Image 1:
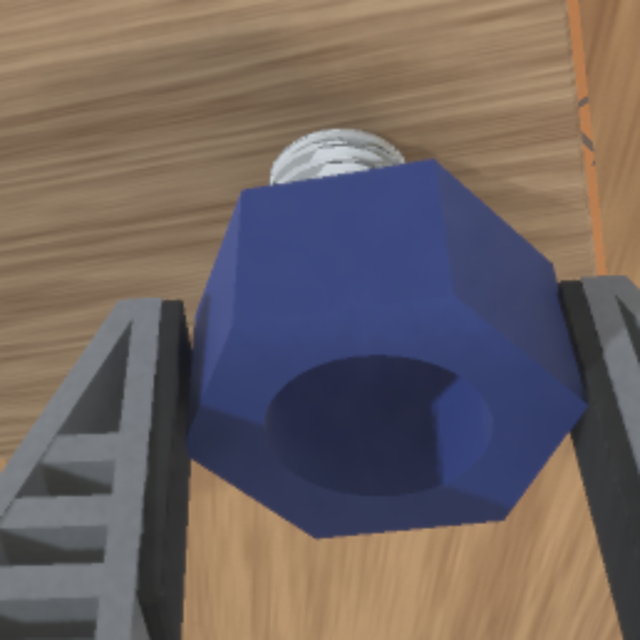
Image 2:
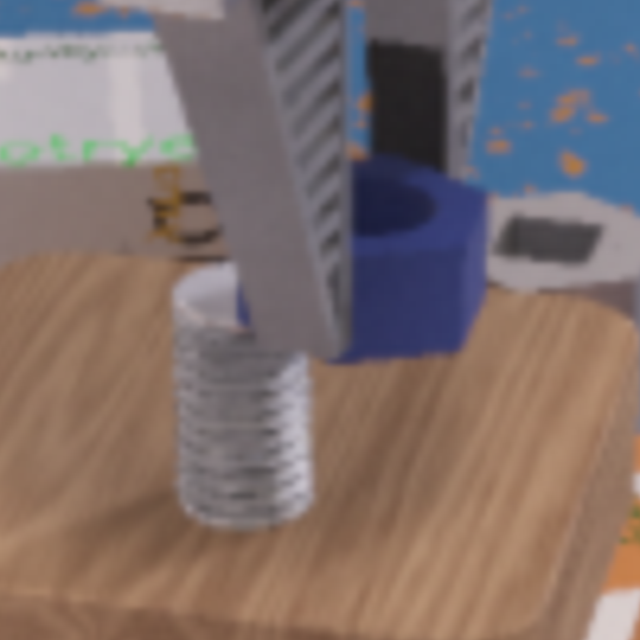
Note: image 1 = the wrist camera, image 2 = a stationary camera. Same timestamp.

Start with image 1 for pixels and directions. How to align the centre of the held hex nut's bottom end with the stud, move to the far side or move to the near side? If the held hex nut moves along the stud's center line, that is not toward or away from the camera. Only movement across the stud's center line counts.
Far side
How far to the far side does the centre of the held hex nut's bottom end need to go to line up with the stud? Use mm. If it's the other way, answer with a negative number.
15.3
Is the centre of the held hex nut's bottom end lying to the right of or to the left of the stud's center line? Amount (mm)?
1.9 mm right
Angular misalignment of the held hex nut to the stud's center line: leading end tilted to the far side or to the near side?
Far side
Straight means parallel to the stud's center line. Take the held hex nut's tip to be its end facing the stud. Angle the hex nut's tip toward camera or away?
toward
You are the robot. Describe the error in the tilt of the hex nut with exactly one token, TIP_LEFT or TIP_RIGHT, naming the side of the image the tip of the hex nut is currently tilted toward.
TIP_RIGHT
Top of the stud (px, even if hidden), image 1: (355, 394)
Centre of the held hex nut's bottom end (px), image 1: (368, 286)
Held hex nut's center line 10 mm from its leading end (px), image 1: (374, 388)
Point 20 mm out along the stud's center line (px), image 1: (373, 618)
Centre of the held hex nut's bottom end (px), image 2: (360, 311)
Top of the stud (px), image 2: (239, 290)
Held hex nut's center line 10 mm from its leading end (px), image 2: (363, 233)
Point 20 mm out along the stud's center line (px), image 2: (235, 136)
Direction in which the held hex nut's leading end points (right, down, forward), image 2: [0.07, 0.92, 0.39]
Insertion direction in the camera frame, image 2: [0.11, 0.91, 0.39]
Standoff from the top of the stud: 0.8 mm
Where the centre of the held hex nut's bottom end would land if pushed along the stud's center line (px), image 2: (360, 317)
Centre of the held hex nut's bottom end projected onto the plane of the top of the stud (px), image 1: (367, 279)
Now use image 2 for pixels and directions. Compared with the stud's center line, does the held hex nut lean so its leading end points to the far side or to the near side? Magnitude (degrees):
1° to the near side
